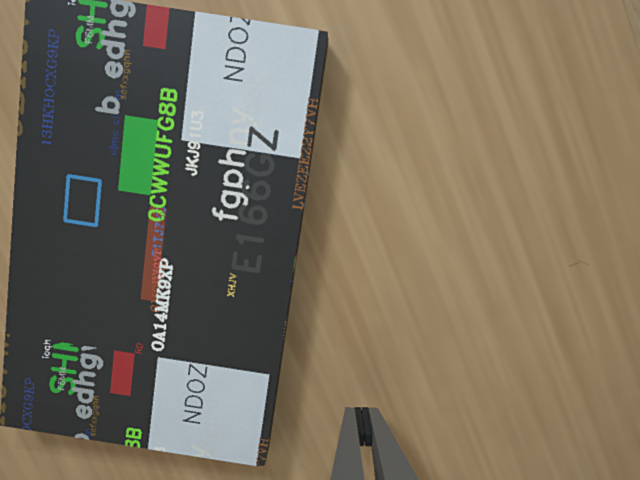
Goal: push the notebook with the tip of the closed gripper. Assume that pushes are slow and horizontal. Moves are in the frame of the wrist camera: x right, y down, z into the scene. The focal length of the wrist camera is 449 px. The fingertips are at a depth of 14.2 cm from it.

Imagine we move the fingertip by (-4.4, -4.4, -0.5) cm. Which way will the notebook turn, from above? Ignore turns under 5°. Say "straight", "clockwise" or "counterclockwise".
straight

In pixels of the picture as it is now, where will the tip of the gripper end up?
(219, 273)
